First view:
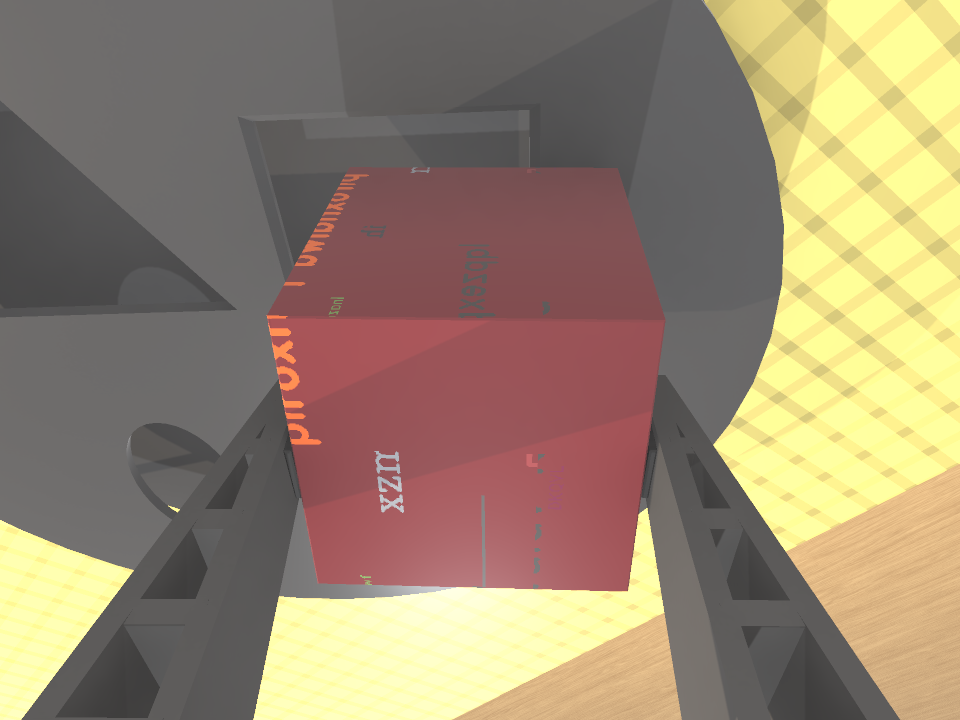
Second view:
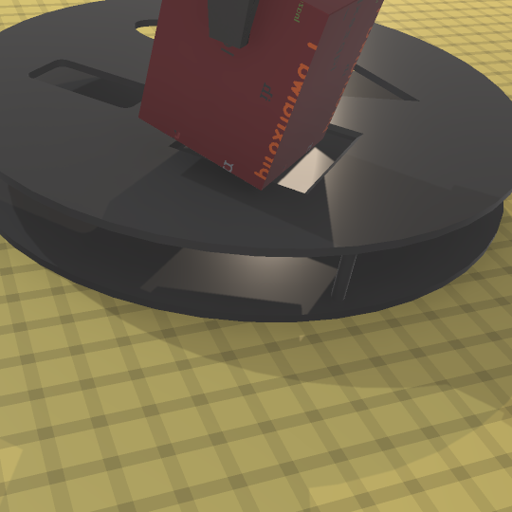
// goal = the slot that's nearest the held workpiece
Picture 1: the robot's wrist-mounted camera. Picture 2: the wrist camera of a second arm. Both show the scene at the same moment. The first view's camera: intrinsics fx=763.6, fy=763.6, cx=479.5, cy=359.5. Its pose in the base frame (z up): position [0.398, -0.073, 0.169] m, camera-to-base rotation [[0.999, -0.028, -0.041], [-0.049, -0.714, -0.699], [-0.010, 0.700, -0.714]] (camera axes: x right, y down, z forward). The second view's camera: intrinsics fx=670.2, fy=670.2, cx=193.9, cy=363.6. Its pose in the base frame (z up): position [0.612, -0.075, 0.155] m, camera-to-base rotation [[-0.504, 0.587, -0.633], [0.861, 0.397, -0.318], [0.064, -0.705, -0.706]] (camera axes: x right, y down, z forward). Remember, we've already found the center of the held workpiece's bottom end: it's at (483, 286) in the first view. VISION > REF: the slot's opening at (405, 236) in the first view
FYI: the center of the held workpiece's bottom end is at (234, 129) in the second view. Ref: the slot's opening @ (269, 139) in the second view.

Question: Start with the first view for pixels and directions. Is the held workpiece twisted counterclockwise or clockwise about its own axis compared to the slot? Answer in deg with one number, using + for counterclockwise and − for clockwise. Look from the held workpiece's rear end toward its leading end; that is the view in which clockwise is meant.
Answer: -2
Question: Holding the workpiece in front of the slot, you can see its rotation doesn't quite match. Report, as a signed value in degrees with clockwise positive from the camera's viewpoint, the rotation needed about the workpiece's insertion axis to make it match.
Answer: -2 degrees
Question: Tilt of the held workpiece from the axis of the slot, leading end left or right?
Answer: Right
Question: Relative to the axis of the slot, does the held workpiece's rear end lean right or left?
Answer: Left
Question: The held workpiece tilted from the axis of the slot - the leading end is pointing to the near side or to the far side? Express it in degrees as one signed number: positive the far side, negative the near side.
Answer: +11
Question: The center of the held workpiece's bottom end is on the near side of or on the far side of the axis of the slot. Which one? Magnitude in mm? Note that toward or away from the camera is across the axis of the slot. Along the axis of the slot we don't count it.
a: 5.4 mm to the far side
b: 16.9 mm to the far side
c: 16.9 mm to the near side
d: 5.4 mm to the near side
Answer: a
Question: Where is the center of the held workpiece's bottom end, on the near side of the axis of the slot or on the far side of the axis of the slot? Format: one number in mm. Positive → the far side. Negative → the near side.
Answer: +5.4
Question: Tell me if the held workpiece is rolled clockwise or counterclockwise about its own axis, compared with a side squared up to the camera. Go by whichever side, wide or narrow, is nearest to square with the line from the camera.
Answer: Counterclockwise
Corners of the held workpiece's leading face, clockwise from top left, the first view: (349, 166), (617, 167), (598, 387), (373, 384)
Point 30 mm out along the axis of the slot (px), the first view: (392, 328)
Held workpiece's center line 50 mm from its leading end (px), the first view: (471, 430)
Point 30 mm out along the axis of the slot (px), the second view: (281, 62)
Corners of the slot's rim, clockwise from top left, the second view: (175, 145), (240, 98), (357, 134), (304, 190)
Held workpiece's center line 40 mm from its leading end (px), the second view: (269, 22)
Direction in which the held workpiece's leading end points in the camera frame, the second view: [-0.24, 0.63, 0.74]
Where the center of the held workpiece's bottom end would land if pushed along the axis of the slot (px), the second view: (232, 150)
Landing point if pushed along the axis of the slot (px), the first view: (484, 262)
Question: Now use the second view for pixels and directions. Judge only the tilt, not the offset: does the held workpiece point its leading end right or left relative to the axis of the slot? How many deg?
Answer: Left, 11 degrees
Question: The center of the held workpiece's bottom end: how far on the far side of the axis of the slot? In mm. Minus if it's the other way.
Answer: -12.4
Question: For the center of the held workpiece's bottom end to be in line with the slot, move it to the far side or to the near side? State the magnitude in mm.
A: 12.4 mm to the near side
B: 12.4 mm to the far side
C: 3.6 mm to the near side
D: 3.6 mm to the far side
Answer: B
